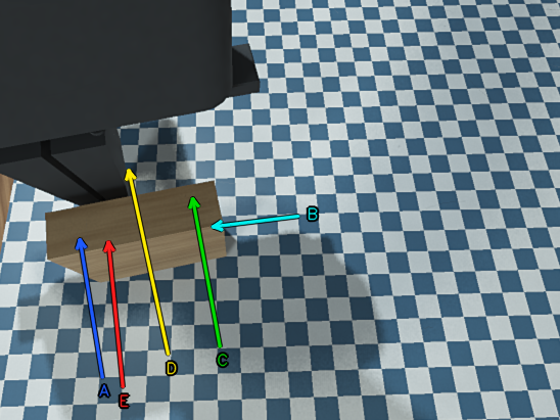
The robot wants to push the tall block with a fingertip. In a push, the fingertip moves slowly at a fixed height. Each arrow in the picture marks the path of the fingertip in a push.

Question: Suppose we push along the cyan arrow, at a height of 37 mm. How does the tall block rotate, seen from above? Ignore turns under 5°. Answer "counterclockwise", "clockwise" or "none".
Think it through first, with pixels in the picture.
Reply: The push goes from [298, 216] to [213, 226].
In the picture, it goes mostly left.
The center of mass is at [149, 238]. Projected to the push's height, it's at [146, 233].
The push's line passes through the center of mass.
Pushing left, through the center of mass, slides it with almost no turn.
Answer: none
